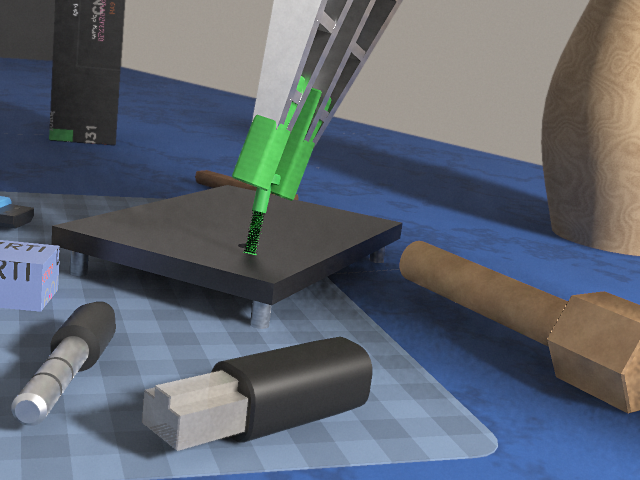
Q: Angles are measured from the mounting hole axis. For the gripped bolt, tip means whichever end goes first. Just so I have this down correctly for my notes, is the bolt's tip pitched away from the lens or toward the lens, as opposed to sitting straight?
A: Toward
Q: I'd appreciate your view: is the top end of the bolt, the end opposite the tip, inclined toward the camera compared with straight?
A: No
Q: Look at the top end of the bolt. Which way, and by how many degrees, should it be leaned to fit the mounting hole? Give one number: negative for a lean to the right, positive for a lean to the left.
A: +6.4°
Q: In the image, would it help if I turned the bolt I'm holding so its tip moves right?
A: Yes
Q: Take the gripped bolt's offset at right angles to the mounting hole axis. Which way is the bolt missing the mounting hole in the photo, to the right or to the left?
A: It's missing it to the right.
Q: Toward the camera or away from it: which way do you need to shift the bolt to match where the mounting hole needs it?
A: Away
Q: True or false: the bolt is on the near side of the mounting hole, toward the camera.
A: True
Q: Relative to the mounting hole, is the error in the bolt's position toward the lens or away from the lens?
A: Toward the lens
